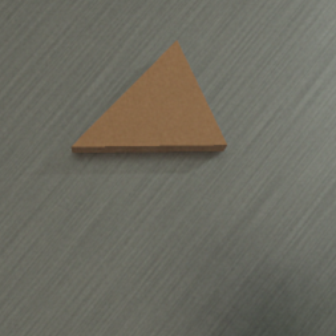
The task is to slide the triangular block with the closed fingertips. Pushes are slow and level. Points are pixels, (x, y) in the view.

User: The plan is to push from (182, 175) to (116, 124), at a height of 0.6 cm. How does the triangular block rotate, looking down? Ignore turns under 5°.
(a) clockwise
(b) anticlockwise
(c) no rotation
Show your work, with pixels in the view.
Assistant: In the view, it goes mostly left.
The center of mass is at (157, 113).
The push's line passes below the center of mass.
Pushing left, below the center of mass, turns it clockwise.
Answer: a
